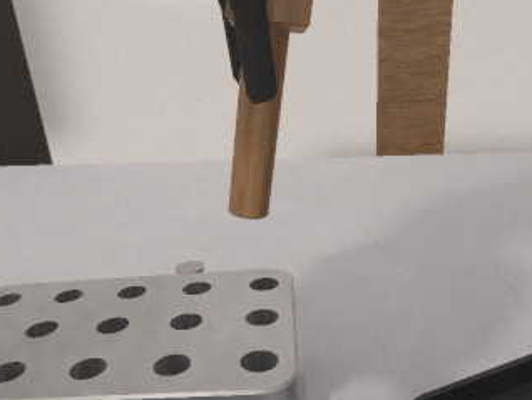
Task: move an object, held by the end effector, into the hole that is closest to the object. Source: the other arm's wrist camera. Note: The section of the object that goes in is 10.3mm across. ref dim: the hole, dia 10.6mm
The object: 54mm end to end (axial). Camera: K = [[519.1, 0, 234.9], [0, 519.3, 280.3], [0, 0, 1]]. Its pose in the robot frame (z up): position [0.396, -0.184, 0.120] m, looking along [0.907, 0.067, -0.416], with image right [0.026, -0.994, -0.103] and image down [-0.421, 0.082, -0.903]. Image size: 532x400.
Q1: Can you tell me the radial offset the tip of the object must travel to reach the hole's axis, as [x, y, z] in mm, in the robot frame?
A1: [-8.3, 0.5, 0.0]
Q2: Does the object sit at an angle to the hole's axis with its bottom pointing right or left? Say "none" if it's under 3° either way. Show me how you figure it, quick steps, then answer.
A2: Bottom at [248, 214]
30 mm back along its center line: [260, 89]
If it were straight, that would be at [236, 90]
The difference has a component of 25.1 px right
At about 4.31 px/mm, that's 25.1 / 4.31 = 5.8 mm
Its top leans asin(5.8 / 30) = 11° that way, so its bottom points left
Answer: left
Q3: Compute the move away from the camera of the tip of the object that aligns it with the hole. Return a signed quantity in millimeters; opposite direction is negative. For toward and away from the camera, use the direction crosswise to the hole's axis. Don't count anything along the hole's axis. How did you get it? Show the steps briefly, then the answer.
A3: Bottom at [248, 214], hole at [259, 360]
Gap along the axis ≈ 39.0 mm
Pushed straight in, it lands at [260, 344]
Its miss has a component of 16.2 px farther from the camera
Scale that way ≈ 1.95 px/mm
Offset = 16.2 / 1.95 = 8.3 mm
Answer: -8.3
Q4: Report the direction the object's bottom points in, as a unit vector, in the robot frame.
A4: [-0.06, 0.19, -0.98]
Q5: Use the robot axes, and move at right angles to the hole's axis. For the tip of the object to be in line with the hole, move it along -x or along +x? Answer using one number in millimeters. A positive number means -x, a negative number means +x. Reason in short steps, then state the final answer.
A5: Move right ≈ -0.8 mm, along [0.04, -1.00, 0.00]
Move farther from the camera ≈ -8.3 mm, along [1.00, 0.04, 0.00]
x: -0.8 × 0.04 + -8.3 × 1.0 = -8.3 mm
Answer: 8.3
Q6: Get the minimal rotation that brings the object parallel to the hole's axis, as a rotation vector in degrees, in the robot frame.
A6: [-11, -3, 0]
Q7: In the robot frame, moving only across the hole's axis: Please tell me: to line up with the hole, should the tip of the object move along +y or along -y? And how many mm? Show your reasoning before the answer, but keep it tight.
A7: Move right ≈ -0.8 mm, along [0.04, -1.00, 0.00]
Move farther from the camera ≈ -8.3 mm, along [1.00, 0.04, 0.00]
y: -0.8 × -1.0 + -8.3 × 0.04 = 0.5 mm
Answer: 0.5 mm +y
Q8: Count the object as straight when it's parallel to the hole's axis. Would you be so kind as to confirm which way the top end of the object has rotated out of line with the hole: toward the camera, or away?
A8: Away
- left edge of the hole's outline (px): [239, 362]
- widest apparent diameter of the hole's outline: 39 px
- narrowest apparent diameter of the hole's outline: 22 px
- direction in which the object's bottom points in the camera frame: [-0.09, 0.92, 0.37]
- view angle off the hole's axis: 56°
